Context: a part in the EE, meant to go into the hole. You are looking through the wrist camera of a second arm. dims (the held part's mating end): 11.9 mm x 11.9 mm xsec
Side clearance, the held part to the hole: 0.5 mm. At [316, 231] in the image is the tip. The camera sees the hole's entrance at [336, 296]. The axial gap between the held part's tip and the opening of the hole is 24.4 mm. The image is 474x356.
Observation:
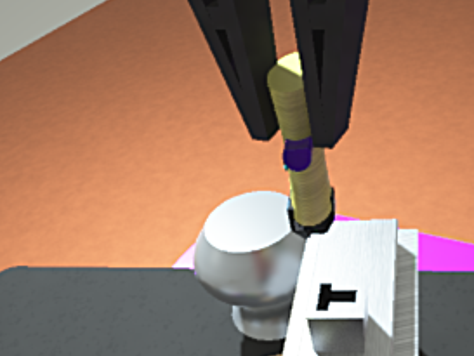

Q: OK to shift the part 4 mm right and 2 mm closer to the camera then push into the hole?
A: No. Turn the part 3° clockwise, as seen from its top. Then make that move, and push it straight in.
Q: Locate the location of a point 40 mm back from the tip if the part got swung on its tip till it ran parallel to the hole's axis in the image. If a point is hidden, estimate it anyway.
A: [293, 72]
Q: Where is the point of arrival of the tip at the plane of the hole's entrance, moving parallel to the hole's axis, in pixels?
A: [325, 293]
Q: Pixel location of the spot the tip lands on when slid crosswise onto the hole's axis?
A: [329, 234]
